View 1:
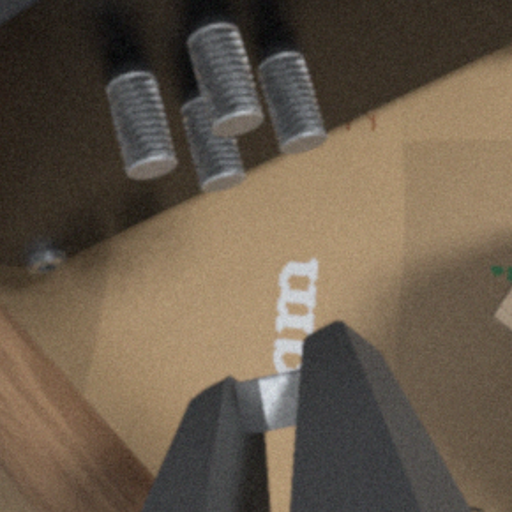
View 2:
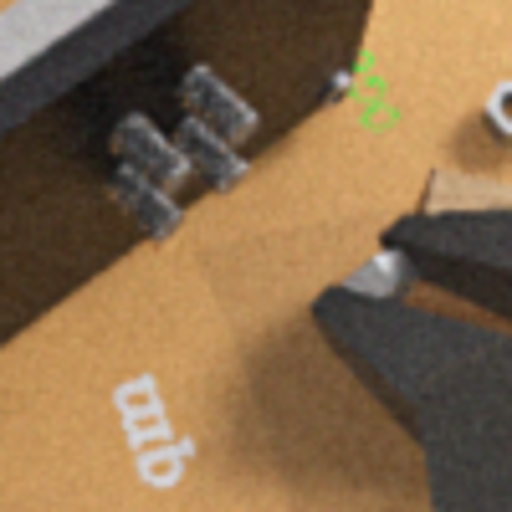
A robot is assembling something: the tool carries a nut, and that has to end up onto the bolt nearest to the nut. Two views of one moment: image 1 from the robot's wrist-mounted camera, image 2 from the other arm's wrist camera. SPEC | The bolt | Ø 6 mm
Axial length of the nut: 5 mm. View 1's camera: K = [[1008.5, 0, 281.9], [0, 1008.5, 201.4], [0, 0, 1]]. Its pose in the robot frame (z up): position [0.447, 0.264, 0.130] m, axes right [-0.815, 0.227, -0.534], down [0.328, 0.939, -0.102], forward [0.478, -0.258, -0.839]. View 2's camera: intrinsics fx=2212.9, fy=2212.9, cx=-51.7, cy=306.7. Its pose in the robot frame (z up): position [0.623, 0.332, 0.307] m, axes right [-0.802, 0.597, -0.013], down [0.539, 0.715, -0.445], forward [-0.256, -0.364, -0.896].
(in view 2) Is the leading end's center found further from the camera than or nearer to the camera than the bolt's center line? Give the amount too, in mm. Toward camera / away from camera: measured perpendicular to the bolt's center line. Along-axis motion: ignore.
Nearer, 0.6 mm

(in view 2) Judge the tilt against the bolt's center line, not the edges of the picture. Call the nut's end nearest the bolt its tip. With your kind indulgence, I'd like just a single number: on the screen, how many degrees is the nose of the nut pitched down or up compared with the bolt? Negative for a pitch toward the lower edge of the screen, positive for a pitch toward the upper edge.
+8°

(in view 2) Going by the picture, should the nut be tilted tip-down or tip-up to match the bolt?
tip-down

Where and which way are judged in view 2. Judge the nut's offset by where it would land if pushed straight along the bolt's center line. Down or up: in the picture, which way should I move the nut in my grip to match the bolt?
up

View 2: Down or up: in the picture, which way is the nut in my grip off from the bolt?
down

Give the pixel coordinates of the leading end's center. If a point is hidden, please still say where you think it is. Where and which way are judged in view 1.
(288, 371)

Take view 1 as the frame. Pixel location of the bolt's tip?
(237, 125)

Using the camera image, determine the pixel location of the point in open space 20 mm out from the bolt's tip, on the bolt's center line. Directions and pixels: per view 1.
(287, 305)

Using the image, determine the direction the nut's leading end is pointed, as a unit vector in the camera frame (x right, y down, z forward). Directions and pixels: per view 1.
[-0.20, -0.97, 0.17]

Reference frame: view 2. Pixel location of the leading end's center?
(365, 273)

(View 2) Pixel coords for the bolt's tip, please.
(243, 133)

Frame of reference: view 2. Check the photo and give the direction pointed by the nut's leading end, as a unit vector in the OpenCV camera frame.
[-0.54, -0.78, 0.32]

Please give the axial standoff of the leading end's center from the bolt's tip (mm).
26.3 mm

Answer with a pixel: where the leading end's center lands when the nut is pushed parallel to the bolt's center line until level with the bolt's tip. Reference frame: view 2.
(232, 142)

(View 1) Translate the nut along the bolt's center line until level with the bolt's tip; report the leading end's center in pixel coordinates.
(224, 133)
